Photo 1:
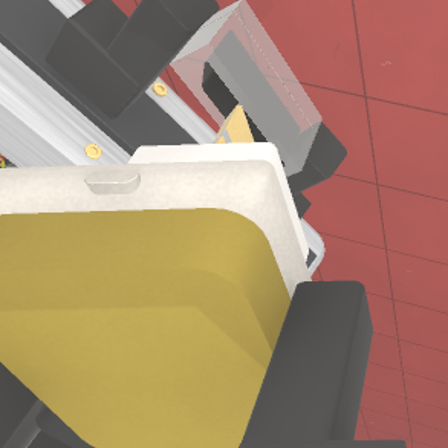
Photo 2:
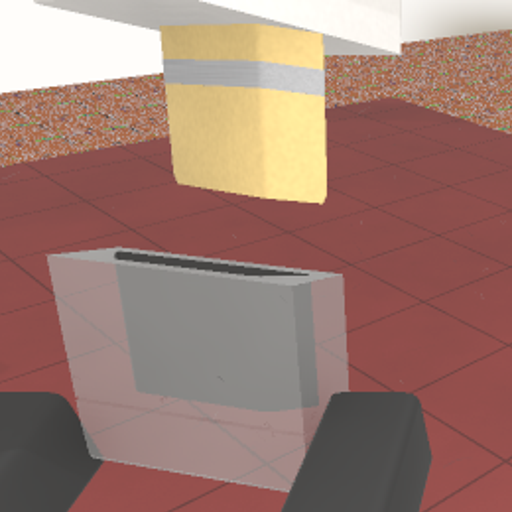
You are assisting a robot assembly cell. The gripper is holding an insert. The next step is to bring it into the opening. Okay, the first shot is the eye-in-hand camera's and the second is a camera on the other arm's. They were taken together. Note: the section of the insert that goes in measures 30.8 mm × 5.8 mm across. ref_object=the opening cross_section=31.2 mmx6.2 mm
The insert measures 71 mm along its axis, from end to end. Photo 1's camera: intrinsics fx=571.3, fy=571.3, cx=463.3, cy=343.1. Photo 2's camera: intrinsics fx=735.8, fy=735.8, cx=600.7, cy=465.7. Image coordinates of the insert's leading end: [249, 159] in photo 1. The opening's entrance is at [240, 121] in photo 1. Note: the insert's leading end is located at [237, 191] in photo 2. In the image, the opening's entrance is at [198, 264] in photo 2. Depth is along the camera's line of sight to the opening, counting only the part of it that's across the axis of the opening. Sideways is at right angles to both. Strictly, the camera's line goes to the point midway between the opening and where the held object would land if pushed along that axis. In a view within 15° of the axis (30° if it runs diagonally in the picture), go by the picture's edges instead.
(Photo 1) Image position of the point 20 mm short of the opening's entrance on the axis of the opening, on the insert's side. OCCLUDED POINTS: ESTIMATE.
[215, 163]
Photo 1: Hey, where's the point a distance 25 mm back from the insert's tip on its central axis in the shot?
[223, 220]
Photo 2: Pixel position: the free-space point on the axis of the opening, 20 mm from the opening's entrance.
[178, 107]
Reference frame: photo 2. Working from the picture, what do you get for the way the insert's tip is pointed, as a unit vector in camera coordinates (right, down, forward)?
[-0.10, 0.93, 0.36]
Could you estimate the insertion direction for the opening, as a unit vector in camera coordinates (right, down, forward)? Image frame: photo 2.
[-0.08, 0.92, 0.38]
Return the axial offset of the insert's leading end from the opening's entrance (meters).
0.0102 m
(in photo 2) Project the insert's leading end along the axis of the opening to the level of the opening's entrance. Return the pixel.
[245, 268]
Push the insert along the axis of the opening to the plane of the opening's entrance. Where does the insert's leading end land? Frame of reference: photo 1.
[260, 138]
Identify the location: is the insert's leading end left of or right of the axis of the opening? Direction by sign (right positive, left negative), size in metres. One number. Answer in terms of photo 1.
0.0063
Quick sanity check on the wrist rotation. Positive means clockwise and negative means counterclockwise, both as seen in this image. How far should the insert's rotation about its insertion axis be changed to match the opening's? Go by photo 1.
-22°
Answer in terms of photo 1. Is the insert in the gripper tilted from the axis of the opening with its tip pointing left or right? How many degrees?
Left, 2 degrees
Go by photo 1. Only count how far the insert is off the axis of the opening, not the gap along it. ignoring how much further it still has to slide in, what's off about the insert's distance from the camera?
it's too far
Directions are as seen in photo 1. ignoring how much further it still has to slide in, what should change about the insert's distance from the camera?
make it closer
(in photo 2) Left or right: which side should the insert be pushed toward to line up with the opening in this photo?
left
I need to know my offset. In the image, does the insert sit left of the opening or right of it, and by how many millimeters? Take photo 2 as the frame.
Right of it, 5.9 mm
